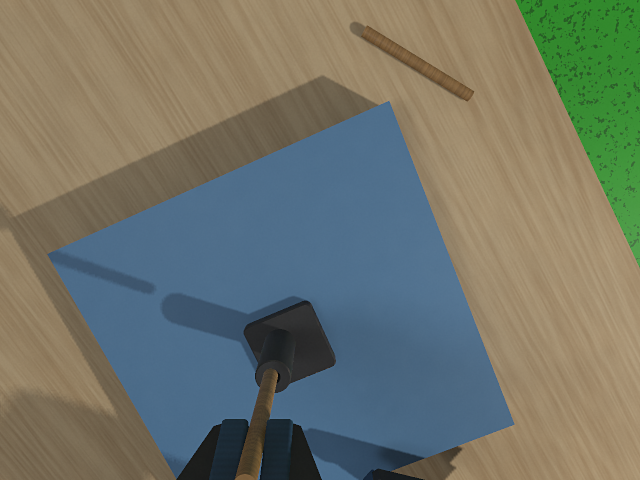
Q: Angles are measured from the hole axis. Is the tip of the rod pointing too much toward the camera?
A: No
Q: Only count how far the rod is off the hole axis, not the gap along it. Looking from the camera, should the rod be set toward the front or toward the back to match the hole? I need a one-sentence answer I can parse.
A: It should be set toward the back.
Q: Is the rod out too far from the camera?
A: No
